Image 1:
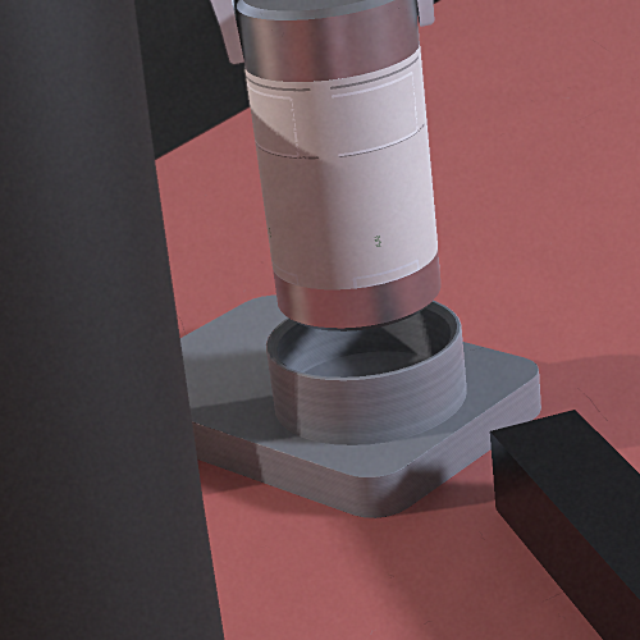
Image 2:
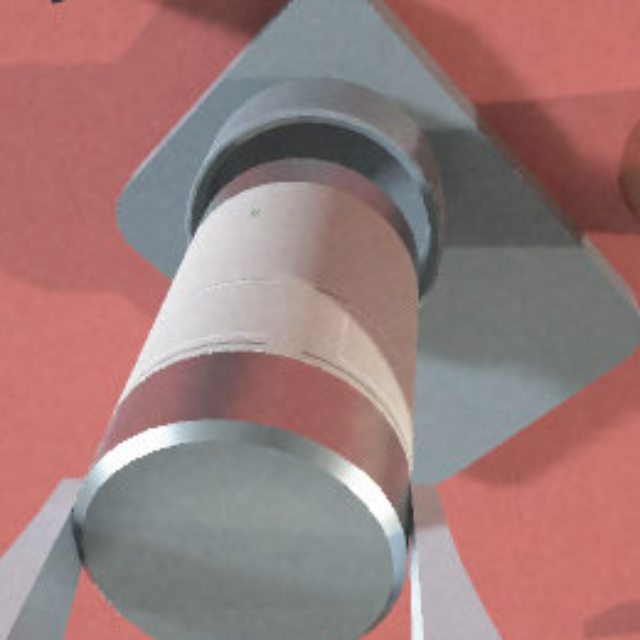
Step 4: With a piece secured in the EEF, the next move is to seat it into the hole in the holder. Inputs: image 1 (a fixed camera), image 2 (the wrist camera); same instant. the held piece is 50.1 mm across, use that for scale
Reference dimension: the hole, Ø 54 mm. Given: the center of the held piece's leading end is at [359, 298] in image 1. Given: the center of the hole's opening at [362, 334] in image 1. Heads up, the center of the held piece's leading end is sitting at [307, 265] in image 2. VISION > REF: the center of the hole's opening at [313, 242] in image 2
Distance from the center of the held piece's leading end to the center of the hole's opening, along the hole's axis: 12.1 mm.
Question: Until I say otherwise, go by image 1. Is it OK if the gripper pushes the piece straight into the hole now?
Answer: Yes. It's lined up and straight, so push it straight in.
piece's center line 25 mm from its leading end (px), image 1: [350, 222]
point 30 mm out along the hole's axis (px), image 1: [352, 244]
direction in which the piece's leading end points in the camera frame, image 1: [0.14, 0.86, 0.49]
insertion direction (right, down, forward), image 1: [0.14, 0.86, 0.49]
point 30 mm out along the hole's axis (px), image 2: [299, 305]
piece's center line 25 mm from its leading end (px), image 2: [294, 322]
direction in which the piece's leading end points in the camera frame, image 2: [0.08, -0.65, 0.76]
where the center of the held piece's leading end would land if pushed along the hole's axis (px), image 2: [313, 241]
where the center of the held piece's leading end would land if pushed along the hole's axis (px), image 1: [363, 334]
